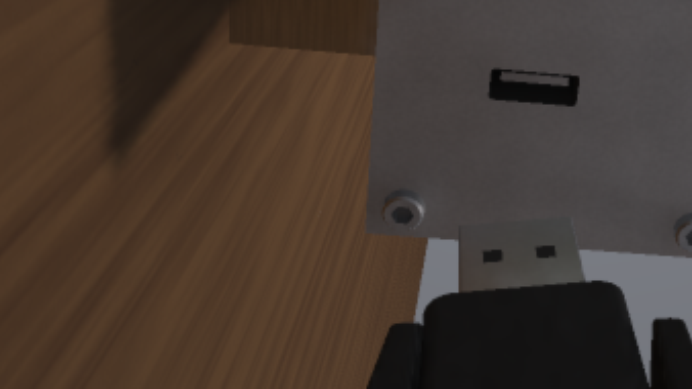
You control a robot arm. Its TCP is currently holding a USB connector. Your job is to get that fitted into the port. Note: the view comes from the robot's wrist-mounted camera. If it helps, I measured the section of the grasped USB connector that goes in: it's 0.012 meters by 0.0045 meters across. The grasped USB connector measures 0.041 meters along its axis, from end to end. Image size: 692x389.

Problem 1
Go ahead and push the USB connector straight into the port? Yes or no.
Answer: No. Swing the USB connector's rear end 5° left and 9° to the far side, pivoting on its tip. Roll it 6° clockwise, as seen from its rear end. Move the USB connector 1.9 mm right and 3.0 mm to the far side. Then slide it straight in.
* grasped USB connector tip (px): (515, 238)
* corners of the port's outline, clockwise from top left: (491, 68), (580, 76), (576, 106), (487, 99)
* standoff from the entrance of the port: 31.7 mm
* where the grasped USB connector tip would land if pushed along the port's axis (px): (520, 69)
